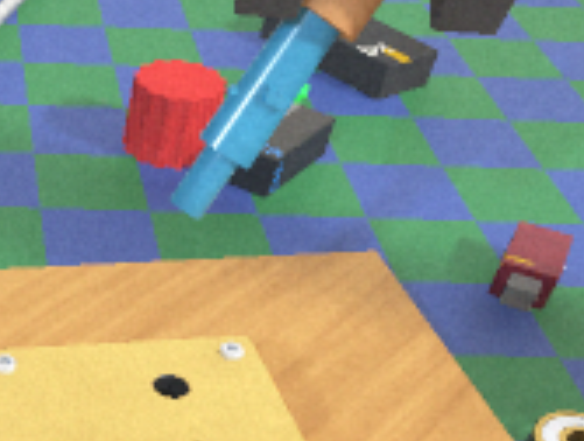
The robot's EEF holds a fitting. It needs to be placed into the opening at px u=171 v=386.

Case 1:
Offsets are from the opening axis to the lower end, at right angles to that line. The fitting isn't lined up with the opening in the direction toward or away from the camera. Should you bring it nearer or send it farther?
Nearer
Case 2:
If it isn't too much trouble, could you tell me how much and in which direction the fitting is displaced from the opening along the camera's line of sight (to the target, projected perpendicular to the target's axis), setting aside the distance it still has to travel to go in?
4.8 mm away from the camera
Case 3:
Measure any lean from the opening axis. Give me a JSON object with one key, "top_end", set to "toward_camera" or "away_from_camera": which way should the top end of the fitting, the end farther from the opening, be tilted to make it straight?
{"top_end": "toward_camera"}
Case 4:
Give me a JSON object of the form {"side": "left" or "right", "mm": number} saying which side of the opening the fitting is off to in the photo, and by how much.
{"side": "left", "mm": 5.0}
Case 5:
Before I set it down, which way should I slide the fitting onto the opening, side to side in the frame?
Right
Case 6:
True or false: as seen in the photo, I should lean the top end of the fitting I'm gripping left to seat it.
True
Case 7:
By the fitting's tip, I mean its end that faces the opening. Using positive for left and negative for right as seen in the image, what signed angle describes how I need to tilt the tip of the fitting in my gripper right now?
-22°
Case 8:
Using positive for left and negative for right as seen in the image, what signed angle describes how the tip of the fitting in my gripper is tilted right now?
22°
